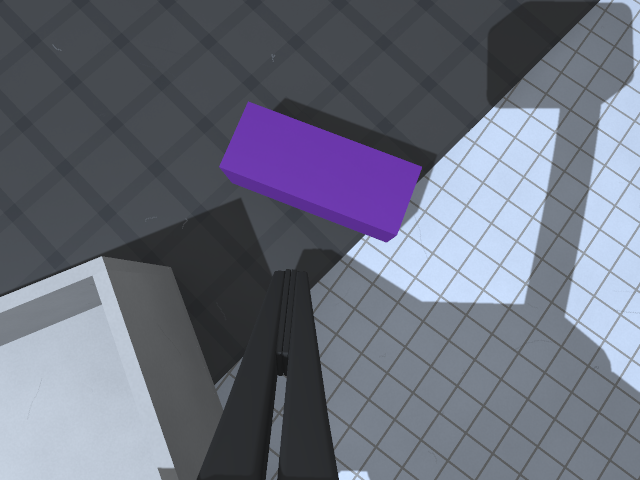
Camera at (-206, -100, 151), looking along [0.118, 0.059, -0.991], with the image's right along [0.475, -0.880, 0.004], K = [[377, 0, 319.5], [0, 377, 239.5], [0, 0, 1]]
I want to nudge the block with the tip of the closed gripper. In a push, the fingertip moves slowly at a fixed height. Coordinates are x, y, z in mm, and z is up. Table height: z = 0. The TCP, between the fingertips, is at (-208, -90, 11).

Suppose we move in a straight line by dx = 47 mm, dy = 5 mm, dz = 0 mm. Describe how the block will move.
It slides, and turns counterclockwise by about 30° (seen from above).
